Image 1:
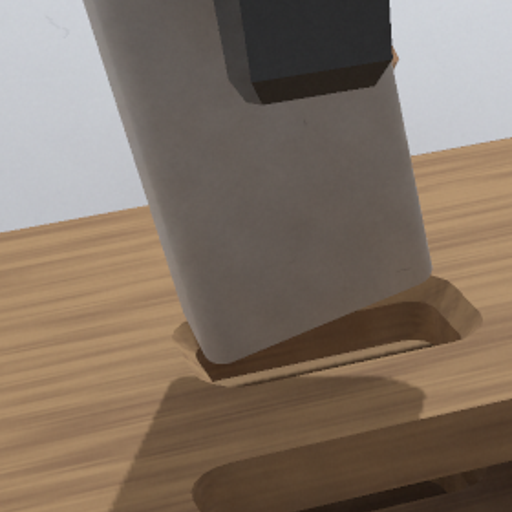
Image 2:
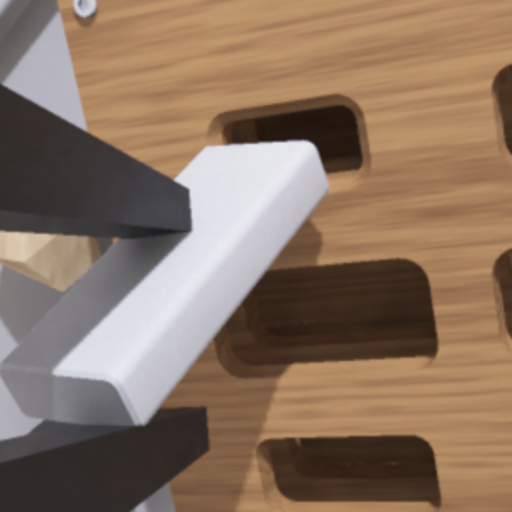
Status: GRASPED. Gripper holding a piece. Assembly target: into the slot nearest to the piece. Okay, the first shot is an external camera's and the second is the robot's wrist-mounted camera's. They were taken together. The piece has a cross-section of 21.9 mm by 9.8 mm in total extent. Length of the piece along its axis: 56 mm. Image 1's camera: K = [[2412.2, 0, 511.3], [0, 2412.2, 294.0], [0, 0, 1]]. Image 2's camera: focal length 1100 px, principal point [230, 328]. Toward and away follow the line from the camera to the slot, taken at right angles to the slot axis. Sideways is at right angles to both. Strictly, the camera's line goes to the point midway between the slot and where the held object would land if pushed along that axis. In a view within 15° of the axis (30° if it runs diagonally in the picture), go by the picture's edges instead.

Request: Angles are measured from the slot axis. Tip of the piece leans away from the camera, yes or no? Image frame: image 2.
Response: No

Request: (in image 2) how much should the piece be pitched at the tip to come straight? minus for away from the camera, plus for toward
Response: -20°

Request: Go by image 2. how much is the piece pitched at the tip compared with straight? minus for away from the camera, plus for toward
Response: +20°

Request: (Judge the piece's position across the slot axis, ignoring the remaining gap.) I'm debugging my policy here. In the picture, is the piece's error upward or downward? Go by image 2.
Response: Downward

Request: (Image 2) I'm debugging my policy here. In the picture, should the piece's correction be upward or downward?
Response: Upward

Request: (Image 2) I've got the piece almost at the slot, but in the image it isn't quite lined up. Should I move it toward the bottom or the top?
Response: top

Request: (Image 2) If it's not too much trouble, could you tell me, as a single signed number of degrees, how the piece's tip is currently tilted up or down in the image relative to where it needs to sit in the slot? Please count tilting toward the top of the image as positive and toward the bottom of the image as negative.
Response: +12°

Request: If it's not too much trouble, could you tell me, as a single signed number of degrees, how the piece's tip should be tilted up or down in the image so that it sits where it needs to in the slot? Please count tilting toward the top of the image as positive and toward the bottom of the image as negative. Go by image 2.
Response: -12°

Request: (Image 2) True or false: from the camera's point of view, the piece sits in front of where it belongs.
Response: False
